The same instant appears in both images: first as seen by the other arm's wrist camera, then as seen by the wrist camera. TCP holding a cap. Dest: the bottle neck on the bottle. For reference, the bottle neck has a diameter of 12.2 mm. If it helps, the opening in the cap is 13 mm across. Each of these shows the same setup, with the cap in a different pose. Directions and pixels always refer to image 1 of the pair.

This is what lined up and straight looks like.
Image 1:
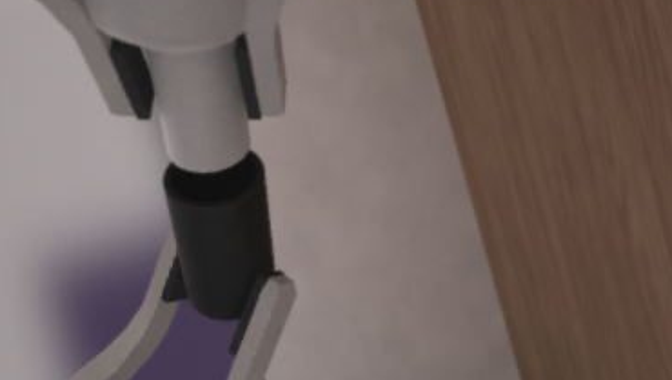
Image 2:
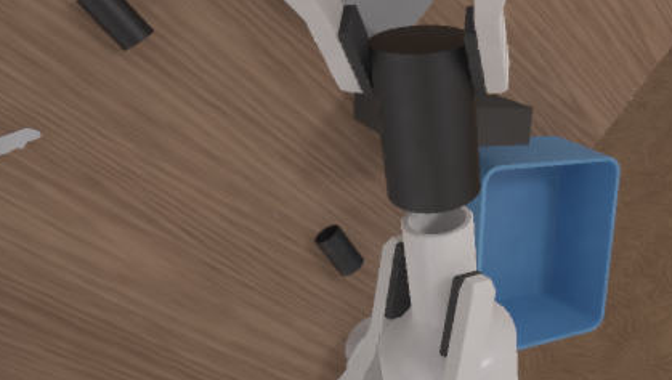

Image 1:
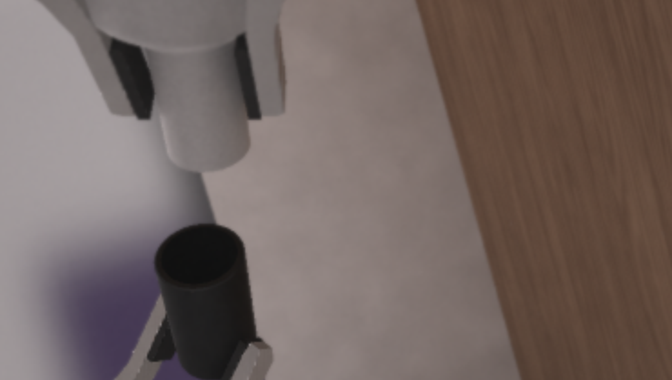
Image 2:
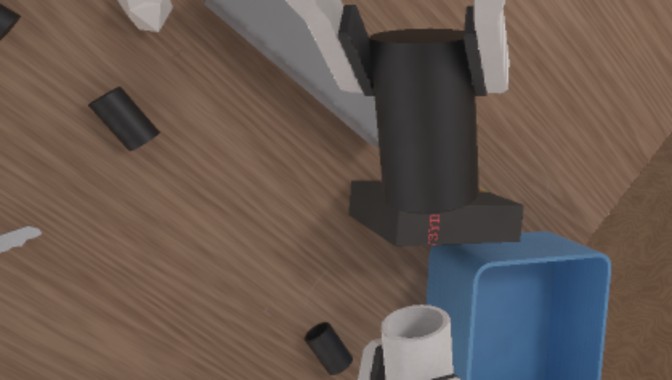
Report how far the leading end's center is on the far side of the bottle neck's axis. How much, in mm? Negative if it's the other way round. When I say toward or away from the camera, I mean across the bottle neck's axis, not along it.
2.7

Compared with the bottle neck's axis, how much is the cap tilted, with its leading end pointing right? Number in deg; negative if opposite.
0.0

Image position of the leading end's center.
(199, 254)

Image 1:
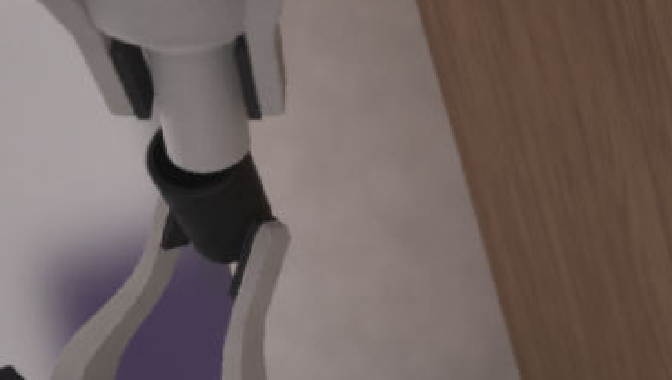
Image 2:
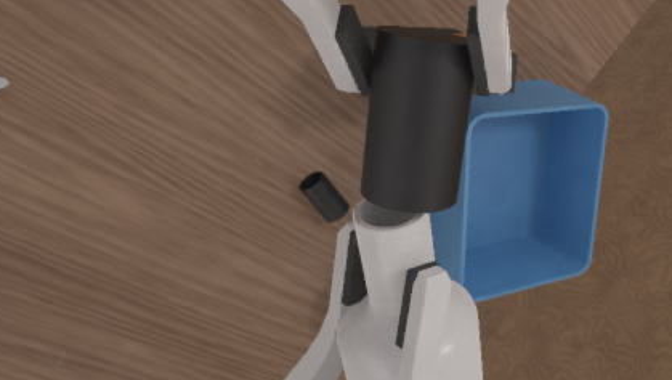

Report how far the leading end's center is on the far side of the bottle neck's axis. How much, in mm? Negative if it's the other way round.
2.7

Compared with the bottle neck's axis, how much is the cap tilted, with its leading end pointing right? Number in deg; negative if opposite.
-8.4

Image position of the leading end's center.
(195, 150)

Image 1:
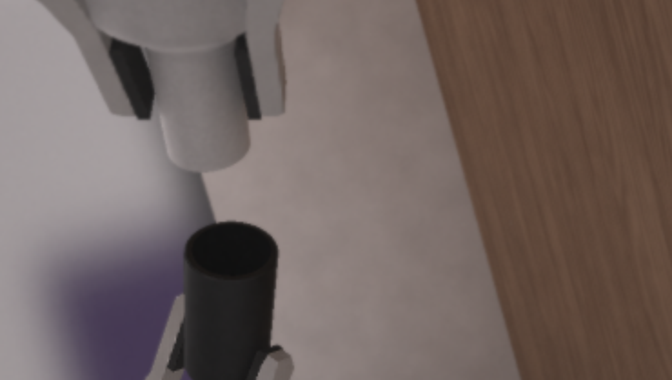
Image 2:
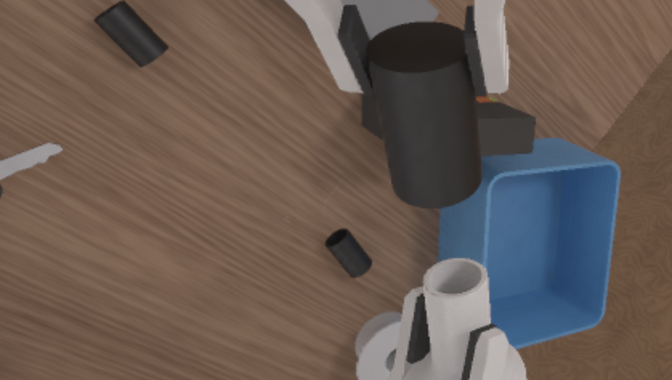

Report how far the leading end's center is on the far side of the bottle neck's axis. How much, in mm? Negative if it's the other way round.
-1.3

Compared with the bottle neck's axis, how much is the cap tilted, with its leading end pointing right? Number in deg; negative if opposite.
8.6

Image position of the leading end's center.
(231, 249)

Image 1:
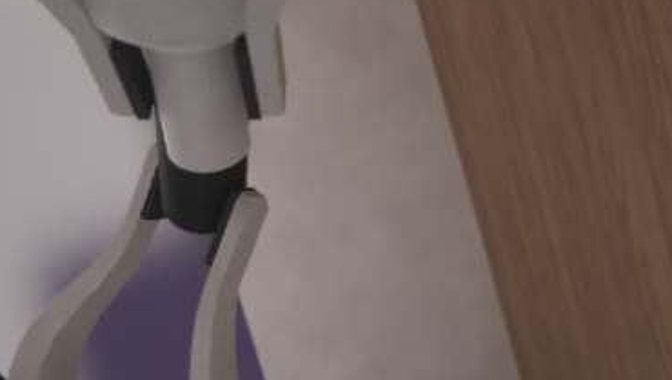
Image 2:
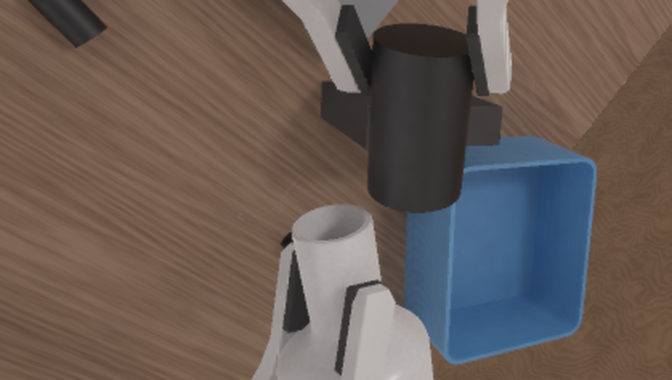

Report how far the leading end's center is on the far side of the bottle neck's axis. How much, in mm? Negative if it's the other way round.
14.3

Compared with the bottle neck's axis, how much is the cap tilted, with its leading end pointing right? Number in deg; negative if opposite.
5.7

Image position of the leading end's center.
(202, 97)
